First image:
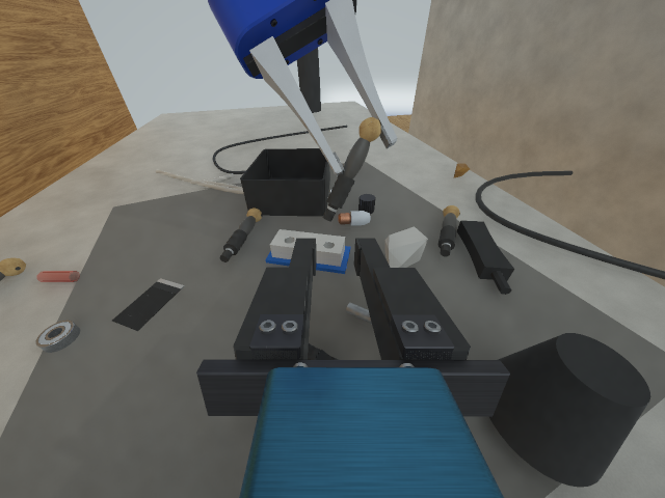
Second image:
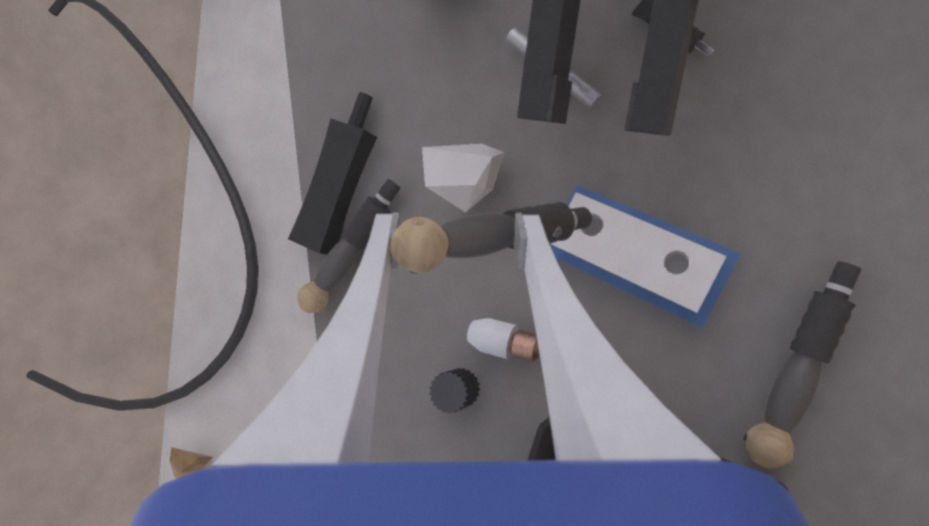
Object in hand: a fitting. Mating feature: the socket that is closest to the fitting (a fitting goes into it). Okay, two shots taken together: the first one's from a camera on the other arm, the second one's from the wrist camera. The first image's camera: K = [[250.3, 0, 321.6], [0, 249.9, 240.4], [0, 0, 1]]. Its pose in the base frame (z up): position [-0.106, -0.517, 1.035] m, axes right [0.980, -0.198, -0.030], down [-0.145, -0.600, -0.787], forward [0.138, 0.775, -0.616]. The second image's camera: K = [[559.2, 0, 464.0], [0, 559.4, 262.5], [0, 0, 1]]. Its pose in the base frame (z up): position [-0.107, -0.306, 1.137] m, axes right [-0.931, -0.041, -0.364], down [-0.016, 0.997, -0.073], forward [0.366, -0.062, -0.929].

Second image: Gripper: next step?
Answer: Swing the fitting's tail end 31 degrees right and 12 degrees up in the image, pivoting on its tip. Move the fitting 1.1 mm left and 0.9 mm up in the image. Then guide it straight in.
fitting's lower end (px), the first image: (327, 219)
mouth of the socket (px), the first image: (329, 244)
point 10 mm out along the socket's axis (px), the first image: (328, 236)
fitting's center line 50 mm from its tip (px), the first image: (353, 164)
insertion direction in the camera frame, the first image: [0.03, 0.79, 0.62]
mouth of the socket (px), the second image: (591, 224)
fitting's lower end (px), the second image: (583, 217)
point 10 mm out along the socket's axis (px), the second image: (588, 221)
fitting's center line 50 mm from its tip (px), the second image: (488, 233)
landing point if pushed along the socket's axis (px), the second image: (594, 226)
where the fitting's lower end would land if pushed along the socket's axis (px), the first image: (327, 244)
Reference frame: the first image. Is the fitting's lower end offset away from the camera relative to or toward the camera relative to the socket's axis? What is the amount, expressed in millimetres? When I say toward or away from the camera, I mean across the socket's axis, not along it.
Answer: away, 0.6 mm
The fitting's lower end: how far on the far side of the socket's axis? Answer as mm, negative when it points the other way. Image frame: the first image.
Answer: +0.6
